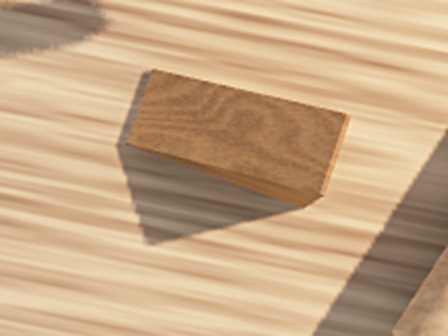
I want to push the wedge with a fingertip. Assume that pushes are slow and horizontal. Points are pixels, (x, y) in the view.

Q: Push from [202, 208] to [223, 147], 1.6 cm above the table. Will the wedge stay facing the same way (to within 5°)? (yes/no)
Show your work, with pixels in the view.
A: In the view, it goes mostly up.
The center of mass is at [259, 142].
The push's line passes left of the center of mass.
Pushing up, left of the center of mass, turns it clockwise.
Answer: no
